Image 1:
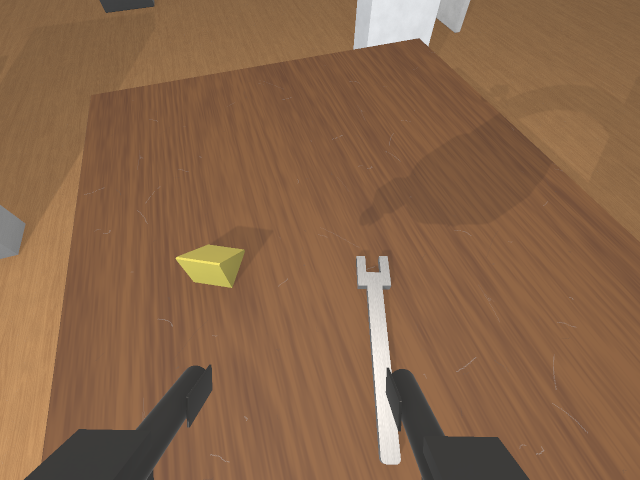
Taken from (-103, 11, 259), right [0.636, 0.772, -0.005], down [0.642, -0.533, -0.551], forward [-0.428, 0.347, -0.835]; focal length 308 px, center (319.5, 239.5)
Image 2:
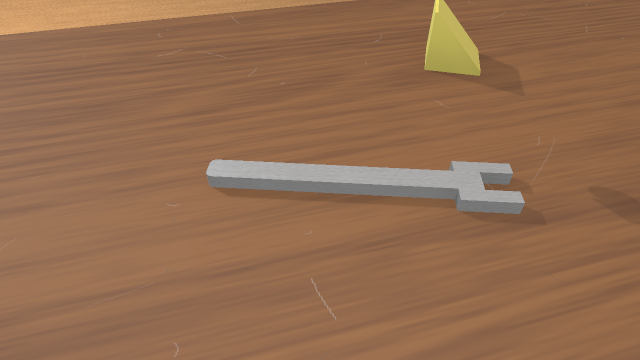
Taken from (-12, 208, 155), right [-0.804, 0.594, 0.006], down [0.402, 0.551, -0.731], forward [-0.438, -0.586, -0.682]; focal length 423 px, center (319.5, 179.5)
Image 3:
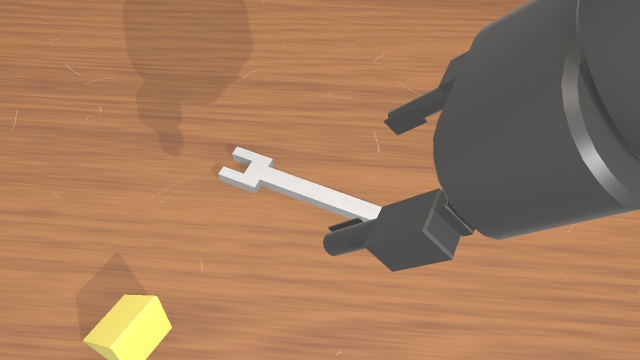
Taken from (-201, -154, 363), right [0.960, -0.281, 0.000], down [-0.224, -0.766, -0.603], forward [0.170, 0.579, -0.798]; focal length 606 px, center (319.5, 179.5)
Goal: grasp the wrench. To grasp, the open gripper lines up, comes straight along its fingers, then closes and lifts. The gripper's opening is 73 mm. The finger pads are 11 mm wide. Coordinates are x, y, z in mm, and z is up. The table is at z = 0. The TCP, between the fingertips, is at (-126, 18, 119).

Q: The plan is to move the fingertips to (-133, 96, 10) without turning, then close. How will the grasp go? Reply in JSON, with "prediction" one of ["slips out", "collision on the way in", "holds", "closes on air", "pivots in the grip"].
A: {"prediction": "holds"}

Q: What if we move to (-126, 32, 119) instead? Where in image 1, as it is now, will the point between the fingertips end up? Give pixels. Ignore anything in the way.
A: (324, 356)

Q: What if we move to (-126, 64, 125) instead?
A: (377, 307)

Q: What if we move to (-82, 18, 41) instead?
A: (355, 467)

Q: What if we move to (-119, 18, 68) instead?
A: (313, 406)

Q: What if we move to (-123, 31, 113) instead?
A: (328, 367)

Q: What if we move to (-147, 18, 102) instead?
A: (275, 350)
